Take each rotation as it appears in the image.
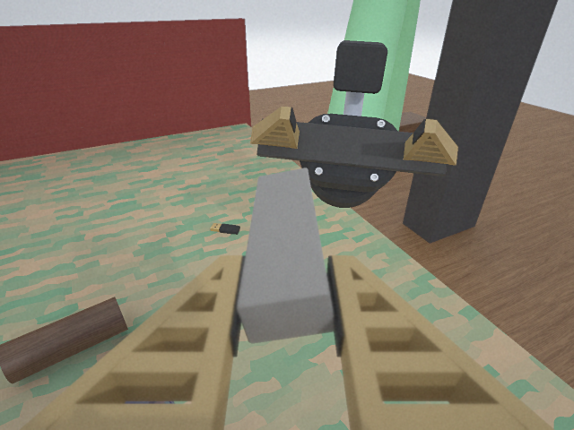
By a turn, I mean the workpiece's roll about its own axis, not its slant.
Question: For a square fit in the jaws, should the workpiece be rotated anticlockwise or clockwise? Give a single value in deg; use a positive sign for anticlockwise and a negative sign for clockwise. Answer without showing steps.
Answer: -11.0
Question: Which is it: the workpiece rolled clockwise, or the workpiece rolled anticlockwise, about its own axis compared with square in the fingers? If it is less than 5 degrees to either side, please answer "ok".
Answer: anticlockwise
